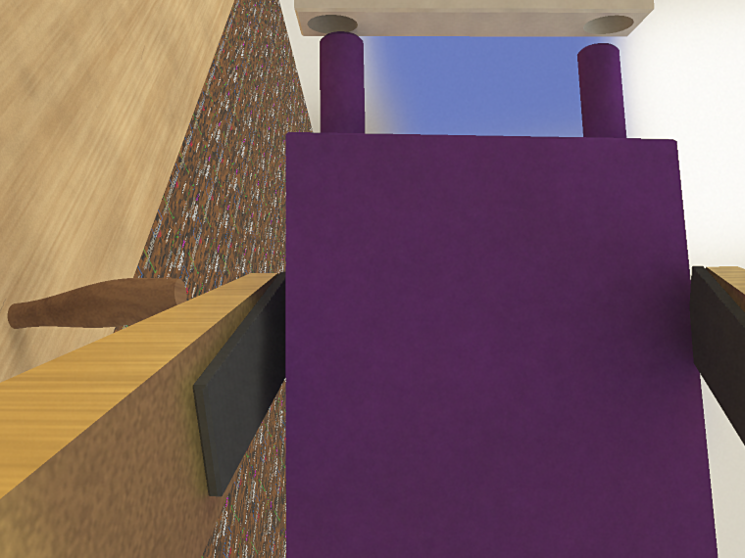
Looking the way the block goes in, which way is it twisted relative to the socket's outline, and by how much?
Clockwise, 7°

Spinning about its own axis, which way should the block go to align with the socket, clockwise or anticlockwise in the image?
It should go anticlockwise.

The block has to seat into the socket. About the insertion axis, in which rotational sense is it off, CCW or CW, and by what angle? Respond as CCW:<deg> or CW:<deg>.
CW:7

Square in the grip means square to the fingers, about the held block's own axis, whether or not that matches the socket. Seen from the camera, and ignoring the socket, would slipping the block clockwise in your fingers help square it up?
No

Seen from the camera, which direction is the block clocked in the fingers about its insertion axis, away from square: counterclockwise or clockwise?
clockwise

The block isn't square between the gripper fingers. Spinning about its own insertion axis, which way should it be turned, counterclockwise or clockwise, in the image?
counterclockwise

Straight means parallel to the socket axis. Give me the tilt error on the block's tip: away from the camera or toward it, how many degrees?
Away from the camera, 2°

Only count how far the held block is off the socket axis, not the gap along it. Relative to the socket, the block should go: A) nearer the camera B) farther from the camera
A

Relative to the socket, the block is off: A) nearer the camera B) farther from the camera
B
